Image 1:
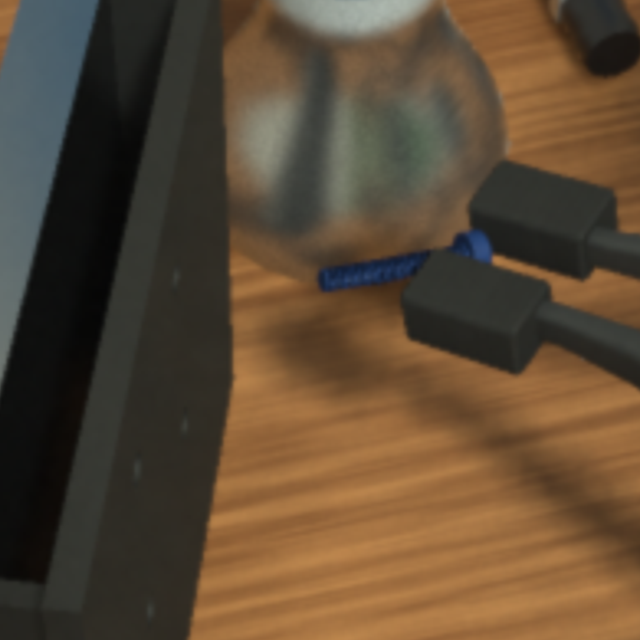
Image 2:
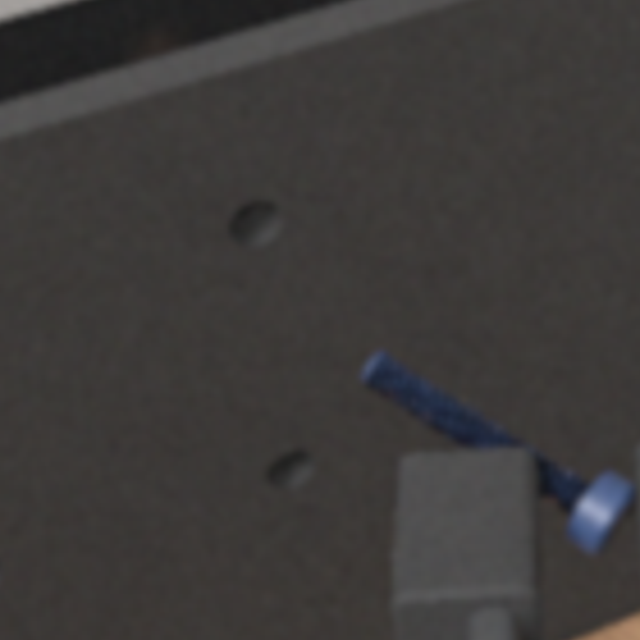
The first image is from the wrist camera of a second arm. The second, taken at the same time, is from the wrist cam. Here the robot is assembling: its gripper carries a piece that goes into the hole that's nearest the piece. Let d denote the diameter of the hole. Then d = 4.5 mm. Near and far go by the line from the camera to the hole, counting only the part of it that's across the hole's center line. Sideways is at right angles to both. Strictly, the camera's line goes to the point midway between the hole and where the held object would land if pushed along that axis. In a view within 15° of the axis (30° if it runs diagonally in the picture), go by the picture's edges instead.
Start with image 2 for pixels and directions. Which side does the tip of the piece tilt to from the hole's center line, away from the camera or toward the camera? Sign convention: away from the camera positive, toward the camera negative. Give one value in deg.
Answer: -21
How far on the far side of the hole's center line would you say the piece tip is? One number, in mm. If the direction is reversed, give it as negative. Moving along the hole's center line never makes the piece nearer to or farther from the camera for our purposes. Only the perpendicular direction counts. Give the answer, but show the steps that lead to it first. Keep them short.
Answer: Image 2: tip at [373, 367], hole at [255, 224]
Image 1: tip at [322, 281], hole at [175, 276]
Let g be the gap along the axis, d the offset away from image 2's camera, and s the offset to the right in image 2
s ≈ 2.0 mm
In image 2 it looks 13.3 mm out along the axis: 0.68 g + 0.73 d - 0.01 s = 13.3
In image 1 it looks 17.2 mm out along the axis: 0.99 g + 0.12 d + 0.05 s = 17.2
Solving: g = 17.0 mm, d = 2.4 mm
Answer: +2.4
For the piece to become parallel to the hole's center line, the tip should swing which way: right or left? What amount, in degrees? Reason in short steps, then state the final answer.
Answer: Tip at [373, 367]
20 mm back along its center line: [603, 514]
If it were straight, that would be at [493, 557]
The difference has a component of 119.5 px right
At about 14.76 px/mm, that's 119.5 / 14.76 = 8.1 mm
Its rear end leans asin(8.1 / 20) = 24° that way, so its tip points left
Answer: 24 deg right
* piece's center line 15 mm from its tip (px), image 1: [434, 260]
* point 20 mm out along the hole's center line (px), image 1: [345, 290]
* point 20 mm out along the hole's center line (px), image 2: [355, 390]
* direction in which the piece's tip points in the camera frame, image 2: [-0.81, -0.44, 0.39]
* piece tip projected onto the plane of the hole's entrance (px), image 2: [288, 230]
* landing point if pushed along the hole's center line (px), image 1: [179, 269]
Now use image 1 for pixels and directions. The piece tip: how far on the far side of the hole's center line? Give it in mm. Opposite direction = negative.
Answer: +3.0
